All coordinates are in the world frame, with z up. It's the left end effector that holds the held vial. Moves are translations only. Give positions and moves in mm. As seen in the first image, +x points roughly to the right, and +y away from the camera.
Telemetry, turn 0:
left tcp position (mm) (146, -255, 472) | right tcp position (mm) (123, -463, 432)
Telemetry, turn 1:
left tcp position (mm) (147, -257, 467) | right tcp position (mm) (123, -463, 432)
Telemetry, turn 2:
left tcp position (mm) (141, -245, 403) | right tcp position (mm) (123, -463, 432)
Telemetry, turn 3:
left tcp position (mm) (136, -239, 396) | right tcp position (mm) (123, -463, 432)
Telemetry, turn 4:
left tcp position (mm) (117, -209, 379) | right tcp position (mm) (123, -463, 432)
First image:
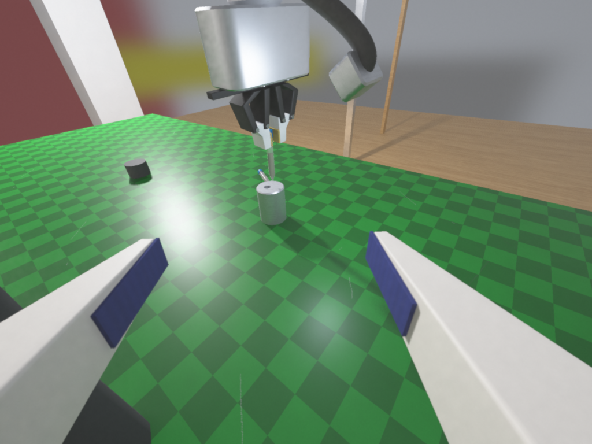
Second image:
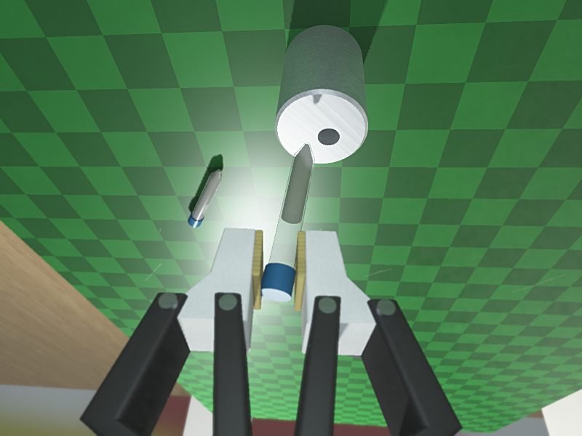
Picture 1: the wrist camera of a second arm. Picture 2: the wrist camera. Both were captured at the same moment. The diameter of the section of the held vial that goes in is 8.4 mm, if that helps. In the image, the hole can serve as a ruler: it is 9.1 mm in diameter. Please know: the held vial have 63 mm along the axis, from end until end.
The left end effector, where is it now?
(117, -209, 379)

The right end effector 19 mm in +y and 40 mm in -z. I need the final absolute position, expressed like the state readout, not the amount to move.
(123, -444, 392)
